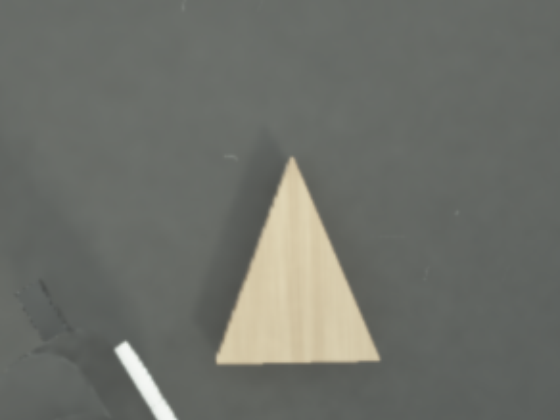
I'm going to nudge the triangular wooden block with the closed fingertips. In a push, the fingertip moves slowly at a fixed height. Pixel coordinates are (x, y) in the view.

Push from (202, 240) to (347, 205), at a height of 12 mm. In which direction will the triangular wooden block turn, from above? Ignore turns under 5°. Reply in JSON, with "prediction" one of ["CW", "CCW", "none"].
{"prediction": "CW"}
